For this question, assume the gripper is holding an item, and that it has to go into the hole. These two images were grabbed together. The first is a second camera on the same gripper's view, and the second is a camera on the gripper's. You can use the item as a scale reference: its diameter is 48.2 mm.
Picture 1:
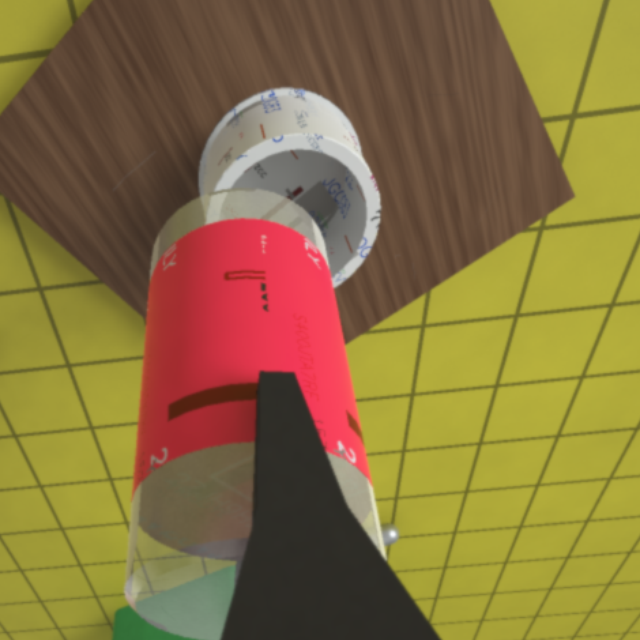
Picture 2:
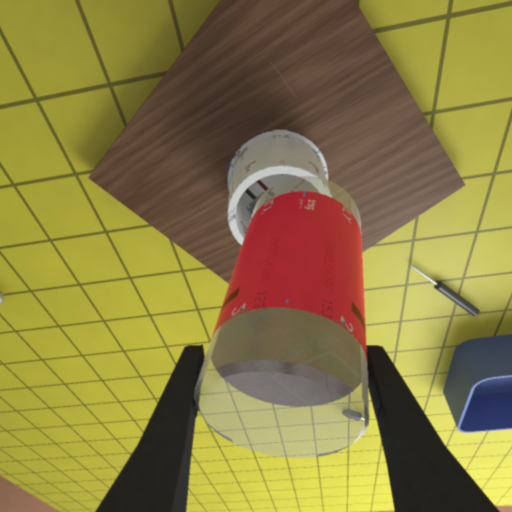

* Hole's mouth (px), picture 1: (292, 227)
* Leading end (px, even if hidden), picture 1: (238, 263)
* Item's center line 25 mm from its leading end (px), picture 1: (241, 325)
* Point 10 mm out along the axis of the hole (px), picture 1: (295, 240)
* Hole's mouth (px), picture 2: (280, 217)
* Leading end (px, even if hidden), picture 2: (305, 225)
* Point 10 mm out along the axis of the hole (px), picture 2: (280, 226)
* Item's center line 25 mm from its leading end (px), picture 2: (300, 259)
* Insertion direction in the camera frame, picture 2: [0.01, -0.72, 0.69]
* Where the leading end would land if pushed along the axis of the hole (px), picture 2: (298, 181)
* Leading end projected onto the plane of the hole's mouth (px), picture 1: (231, 200)

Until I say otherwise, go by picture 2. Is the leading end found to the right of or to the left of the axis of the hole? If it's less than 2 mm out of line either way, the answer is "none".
Right

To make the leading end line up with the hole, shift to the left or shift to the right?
Left

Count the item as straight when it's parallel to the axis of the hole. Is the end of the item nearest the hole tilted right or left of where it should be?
right

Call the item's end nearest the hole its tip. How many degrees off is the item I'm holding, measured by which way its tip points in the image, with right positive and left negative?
9°

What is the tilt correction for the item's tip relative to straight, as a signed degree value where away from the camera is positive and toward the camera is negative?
-2°

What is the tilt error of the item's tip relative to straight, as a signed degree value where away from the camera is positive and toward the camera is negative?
+2°

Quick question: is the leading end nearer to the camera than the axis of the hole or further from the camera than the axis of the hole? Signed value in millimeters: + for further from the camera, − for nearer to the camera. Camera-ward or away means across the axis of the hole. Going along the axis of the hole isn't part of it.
-20

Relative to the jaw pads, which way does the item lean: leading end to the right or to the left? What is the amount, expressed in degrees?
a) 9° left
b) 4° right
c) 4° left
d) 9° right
d

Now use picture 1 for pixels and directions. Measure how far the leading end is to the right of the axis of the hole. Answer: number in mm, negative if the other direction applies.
-18

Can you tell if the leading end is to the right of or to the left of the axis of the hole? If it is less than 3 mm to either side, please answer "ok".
Left
